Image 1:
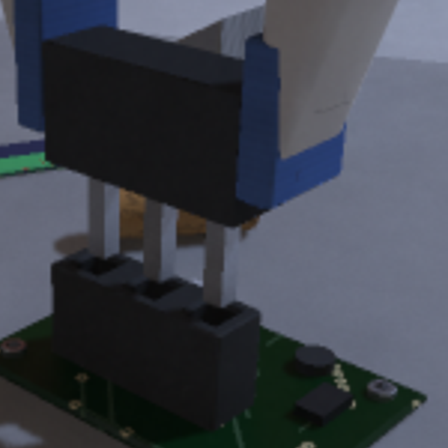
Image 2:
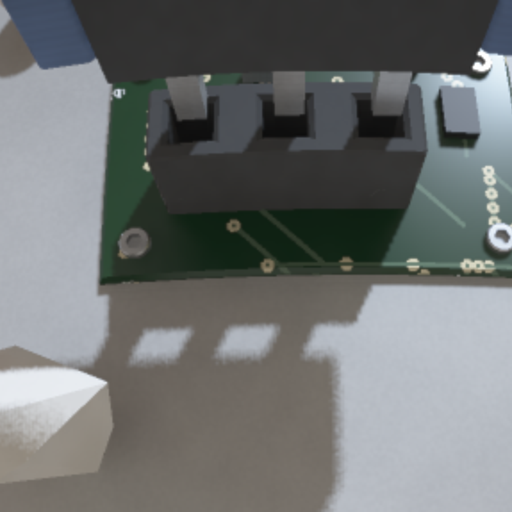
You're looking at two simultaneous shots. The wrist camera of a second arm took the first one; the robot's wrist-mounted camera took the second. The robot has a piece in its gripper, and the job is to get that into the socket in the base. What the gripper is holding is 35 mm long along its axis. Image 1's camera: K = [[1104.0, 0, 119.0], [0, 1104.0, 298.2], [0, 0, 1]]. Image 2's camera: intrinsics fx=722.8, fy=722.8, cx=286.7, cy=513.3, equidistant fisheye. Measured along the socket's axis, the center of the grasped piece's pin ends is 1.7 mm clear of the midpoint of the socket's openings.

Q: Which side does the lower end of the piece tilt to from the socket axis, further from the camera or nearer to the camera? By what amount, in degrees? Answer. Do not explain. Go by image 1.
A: 0 degrees
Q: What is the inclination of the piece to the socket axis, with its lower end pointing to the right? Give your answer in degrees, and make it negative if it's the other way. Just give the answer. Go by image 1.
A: 0
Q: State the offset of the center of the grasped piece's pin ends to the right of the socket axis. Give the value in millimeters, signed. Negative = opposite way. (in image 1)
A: 1.0
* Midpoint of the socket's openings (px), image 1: (152, 285)
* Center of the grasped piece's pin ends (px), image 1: (158, 275)
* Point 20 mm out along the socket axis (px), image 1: (155, 167)
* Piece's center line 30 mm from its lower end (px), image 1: (164, 91)
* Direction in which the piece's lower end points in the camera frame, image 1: [-0.01, 0.88, 0.48]
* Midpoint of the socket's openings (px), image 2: (285, 115)
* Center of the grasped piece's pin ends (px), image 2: (289, 103)
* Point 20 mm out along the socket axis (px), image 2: (281, 17)
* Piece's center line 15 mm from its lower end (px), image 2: (287, 30)
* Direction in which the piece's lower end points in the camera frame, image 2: [0.02, 0.01, 1.00]
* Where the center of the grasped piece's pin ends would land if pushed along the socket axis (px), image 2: (289, 110)
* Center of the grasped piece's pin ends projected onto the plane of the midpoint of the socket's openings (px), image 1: (158, 284)
